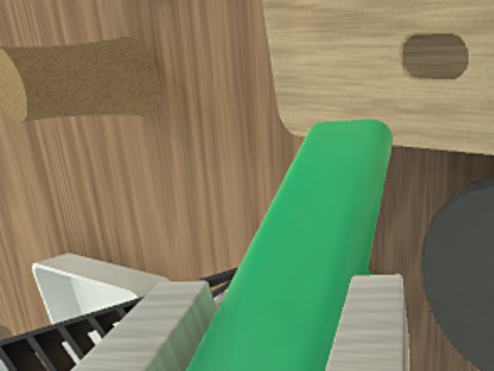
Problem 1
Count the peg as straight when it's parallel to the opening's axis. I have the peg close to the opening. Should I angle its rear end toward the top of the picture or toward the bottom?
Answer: Top
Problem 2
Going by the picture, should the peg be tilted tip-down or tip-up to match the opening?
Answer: tip-down
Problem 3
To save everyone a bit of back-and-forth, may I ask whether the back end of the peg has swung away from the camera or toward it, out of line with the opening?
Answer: Toward
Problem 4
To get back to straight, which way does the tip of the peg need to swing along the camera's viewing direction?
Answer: Toward the camera
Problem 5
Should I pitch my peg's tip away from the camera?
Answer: No.
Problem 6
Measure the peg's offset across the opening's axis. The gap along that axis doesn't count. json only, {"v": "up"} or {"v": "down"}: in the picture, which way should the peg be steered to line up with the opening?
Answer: {"v": "up"}
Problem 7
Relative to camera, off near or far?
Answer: Far
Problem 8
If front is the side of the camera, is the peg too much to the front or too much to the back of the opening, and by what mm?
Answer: Too much to the back, 3 mm.
